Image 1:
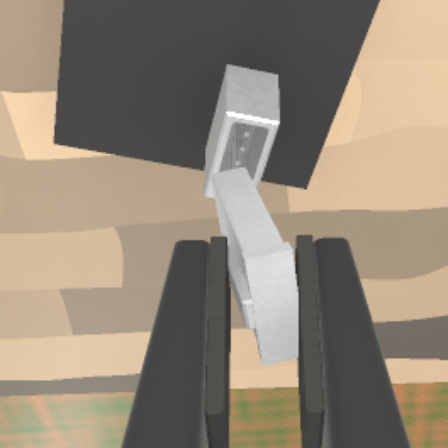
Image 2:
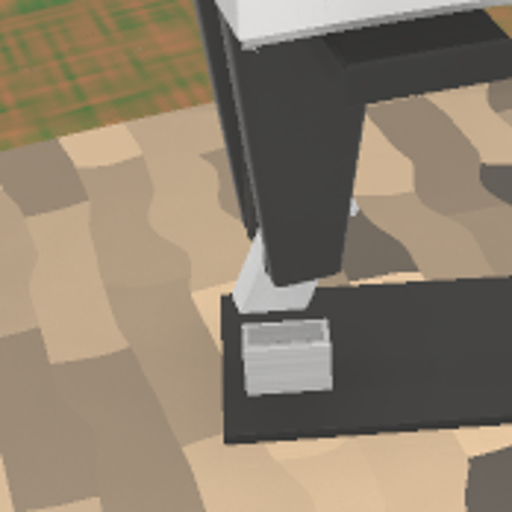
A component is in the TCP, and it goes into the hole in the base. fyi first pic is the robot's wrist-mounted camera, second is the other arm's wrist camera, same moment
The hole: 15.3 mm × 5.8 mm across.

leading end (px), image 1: (235, 213)
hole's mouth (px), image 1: (240, 162)
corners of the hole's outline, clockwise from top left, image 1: (232, 121), (269, 128), (246, 199), (212, 193)
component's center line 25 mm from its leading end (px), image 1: (270, 295)
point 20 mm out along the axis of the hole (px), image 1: (239, 254)
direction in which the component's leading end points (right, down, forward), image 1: [-0.22, -0.52, 0.82]
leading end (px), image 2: (268, 301)
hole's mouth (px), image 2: (285, 333)
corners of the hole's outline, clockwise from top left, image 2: (248, 327), (322, 321), (323, 340), (248, 345)
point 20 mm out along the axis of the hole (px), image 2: (281, 255)
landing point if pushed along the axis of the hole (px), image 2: (271, 334)
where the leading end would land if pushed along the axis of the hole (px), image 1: (235, 176)
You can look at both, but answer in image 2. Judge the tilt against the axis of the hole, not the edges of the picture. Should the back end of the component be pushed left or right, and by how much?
Left, 20°
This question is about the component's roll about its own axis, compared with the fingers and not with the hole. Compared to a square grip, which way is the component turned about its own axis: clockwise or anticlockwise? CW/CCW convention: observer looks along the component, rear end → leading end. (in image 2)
anticlockwise
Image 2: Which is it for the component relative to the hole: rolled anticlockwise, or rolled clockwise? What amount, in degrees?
anticlockwise, 20°
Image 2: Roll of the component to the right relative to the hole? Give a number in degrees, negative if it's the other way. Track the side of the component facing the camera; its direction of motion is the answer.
20
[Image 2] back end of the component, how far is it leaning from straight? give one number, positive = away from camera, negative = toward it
-7°
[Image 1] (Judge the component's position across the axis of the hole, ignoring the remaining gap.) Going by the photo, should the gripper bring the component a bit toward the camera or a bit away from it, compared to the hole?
A bit toward the camera, 2.9 mm.
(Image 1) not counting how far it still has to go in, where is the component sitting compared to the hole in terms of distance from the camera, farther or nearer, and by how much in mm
farther, 2.9 mm
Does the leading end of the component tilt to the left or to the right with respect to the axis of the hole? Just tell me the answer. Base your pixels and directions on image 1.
left
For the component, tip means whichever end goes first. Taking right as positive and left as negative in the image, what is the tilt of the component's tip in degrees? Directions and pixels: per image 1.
-11°
